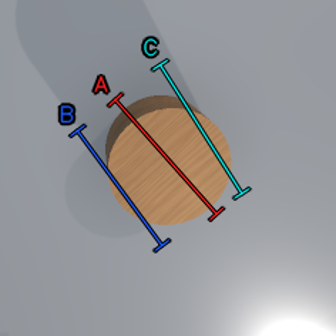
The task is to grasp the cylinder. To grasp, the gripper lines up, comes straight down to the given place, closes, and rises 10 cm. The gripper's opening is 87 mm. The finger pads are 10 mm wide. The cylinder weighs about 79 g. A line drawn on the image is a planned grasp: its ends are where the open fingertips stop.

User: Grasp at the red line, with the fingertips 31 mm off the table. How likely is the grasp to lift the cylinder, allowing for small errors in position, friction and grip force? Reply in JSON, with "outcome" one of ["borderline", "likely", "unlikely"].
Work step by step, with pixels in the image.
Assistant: Open fingertips: (115, 99) and (216, 214)
Way in: clear.
The fingers overlap it by 9 mm from their tips.
Width at the pads: 63 mm
Once gripped, the pads press on it head-on.
Weight: about 79 g
Center of mass: (163, 158), 3 mm horizontally from the middle of where it's gripped
The pads can hold that.
Answer: {"outcome": "likely"}
